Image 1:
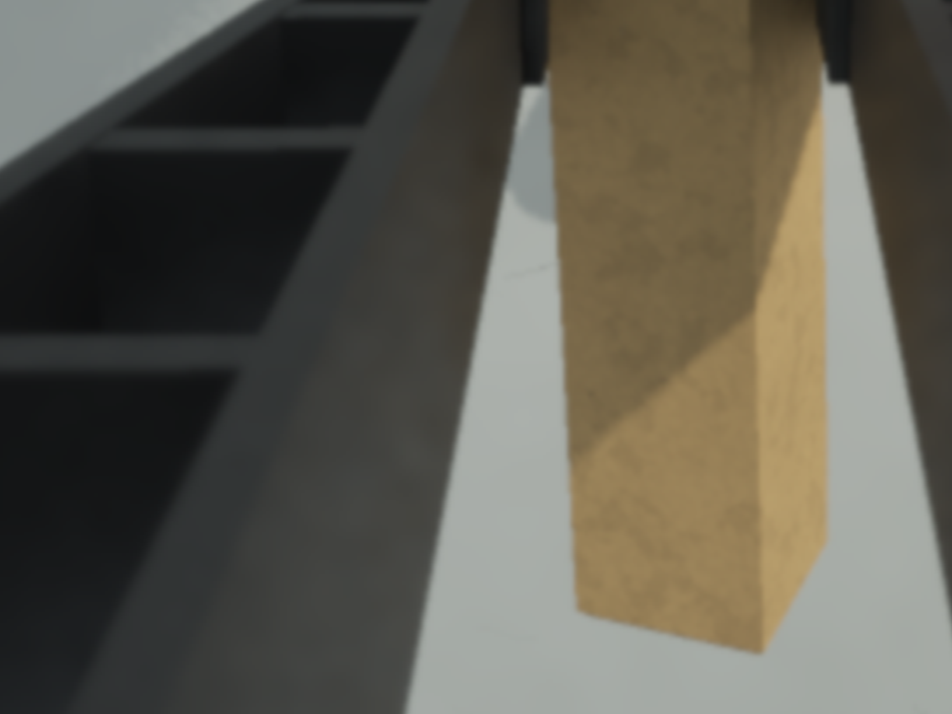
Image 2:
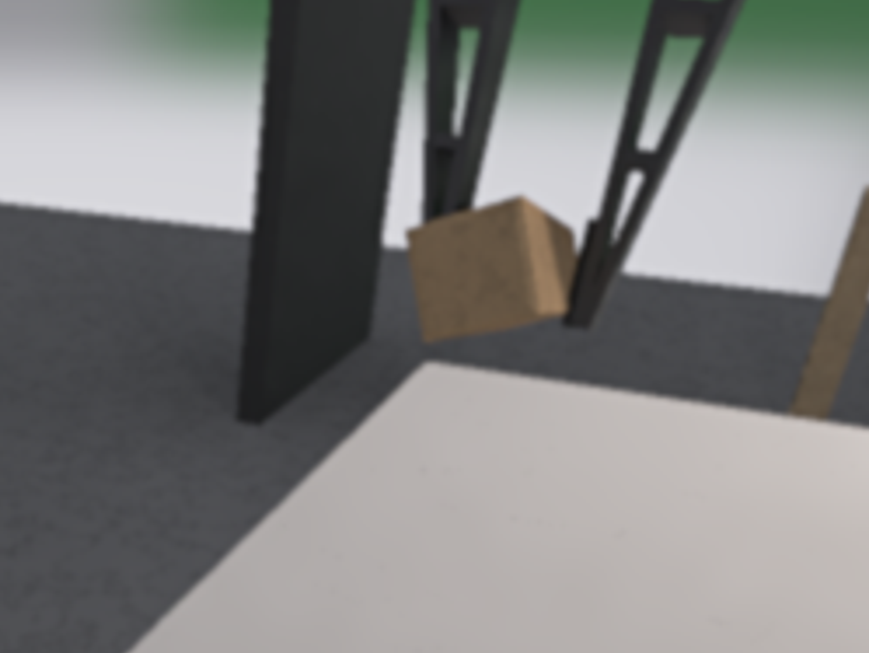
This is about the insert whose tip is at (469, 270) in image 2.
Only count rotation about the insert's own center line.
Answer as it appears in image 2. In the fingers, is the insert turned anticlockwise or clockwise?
anticlockwise
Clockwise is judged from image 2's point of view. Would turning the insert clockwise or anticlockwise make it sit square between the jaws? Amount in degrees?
22° clockwise
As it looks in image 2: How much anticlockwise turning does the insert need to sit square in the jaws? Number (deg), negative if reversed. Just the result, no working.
-22
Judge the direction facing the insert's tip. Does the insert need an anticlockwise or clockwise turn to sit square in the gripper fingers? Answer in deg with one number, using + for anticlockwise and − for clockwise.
-22
